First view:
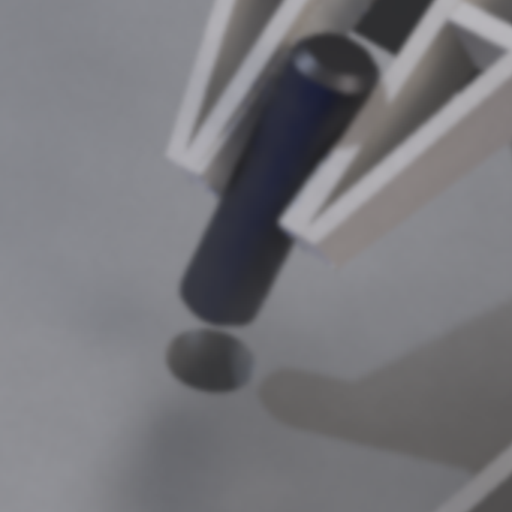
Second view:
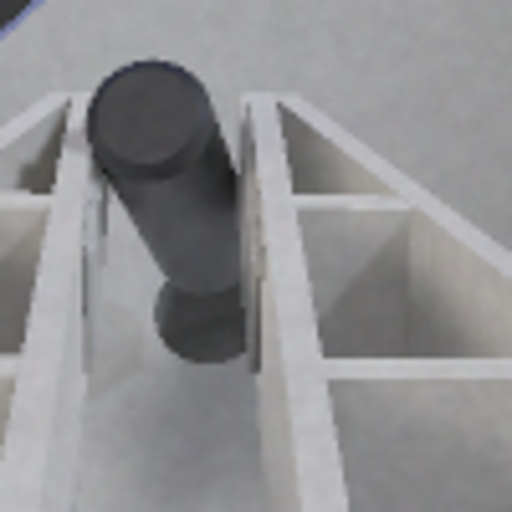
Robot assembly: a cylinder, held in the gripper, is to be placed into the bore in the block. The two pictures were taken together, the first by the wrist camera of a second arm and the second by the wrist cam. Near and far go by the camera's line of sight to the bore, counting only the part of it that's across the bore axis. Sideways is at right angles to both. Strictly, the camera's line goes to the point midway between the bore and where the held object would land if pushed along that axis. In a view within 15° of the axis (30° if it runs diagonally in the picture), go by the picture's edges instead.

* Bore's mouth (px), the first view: (210, 360)
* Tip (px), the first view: (215, 305)
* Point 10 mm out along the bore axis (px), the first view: (229, 294)
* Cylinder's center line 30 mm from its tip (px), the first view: (329, 76)
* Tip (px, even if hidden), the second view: (206, 245)
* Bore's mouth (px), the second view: (209, 312)
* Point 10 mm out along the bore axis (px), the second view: (204, 265)
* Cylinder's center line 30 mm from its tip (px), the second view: (152, 128)
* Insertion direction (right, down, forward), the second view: [0.04, 0.47, 0.88]
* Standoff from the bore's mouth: 9.6 mm
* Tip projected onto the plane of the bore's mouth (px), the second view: (210, 290)
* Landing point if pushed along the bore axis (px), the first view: (197, 368)
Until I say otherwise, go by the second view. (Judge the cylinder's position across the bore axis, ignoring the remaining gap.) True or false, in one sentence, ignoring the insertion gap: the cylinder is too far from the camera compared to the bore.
True, it is too far from the camera.
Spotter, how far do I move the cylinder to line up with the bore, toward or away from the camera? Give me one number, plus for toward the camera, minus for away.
+2.0 mm
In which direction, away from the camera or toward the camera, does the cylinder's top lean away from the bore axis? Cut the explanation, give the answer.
Toward
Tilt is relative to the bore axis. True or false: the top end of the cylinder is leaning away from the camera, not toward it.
False
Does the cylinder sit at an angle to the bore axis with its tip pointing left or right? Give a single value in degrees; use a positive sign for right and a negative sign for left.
+5
